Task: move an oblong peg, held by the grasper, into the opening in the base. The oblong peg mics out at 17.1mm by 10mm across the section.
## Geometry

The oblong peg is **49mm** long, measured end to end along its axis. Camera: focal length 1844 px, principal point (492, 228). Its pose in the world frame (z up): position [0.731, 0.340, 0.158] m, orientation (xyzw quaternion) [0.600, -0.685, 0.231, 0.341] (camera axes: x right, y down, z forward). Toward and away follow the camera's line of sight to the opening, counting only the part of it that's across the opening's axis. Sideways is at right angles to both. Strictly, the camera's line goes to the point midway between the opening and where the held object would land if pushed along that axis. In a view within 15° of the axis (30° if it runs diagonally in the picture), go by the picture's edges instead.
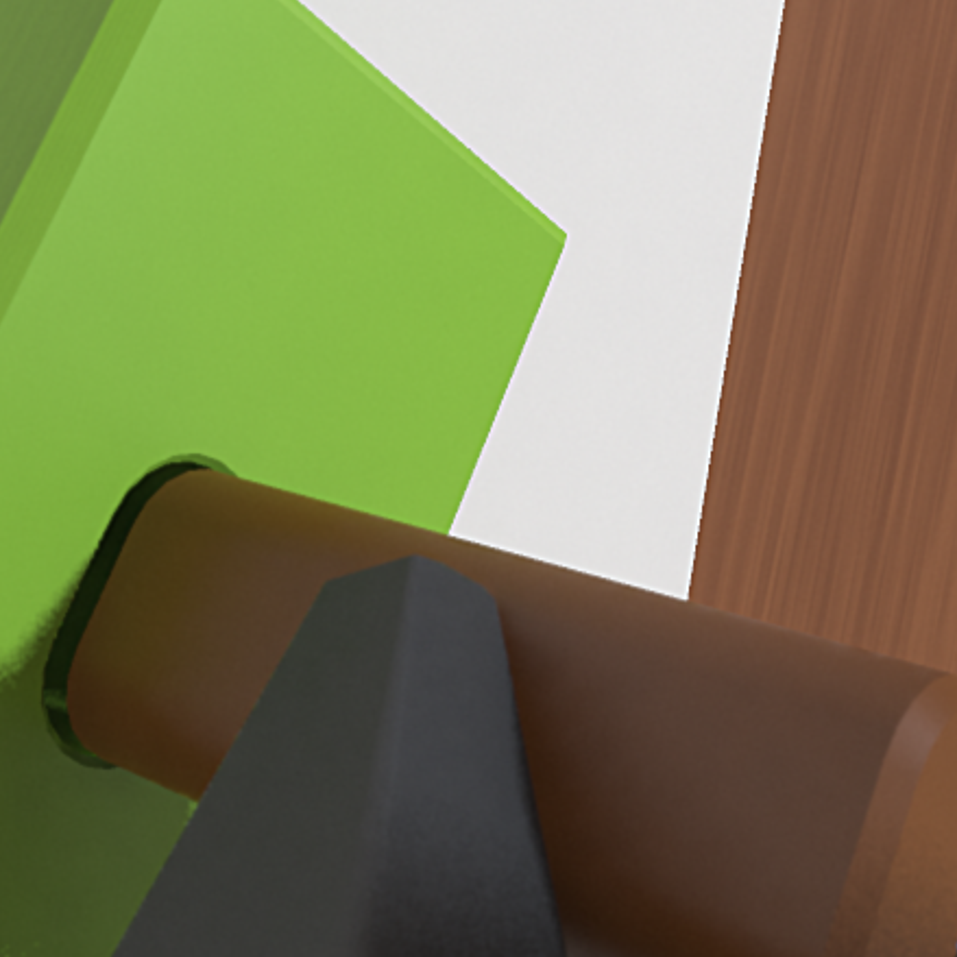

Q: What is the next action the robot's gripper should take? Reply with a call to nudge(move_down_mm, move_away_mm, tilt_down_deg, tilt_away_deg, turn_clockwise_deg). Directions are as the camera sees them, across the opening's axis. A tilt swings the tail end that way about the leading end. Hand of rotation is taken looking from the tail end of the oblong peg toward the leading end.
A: nudge(0.0, 0.0, 0, 0, 0)

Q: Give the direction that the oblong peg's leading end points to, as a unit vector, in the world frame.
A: [0.00, 0.00, -1.00]

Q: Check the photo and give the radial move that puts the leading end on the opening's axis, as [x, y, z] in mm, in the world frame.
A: [0.0, 0.0, 0.0]

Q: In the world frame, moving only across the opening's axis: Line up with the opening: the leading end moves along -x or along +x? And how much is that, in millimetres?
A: 0.0 mm
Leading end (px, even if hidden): (155, 609)
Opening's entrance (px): (153, 609)
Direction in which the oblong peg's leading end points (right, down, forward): [-0.75, -0.09, 0.66]
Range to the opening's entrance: 11.0 cm

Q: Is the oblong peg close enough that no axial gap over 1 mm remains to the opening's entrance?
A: Yes
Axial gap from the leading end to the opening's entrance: 0.2 mm
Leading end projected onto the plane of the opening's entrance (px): (153, 609)
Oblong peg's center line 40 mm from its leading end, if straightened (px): (735, 822)
